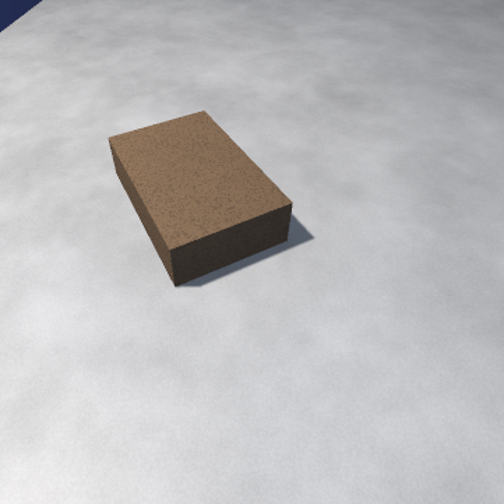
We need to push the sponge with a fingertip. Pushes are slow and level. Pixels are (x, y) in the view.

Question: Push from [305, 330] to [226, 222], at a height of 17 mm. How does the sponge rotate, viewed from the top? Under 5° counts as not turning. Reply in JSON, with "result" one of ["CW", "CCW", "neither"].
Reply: {"result": "neither"}
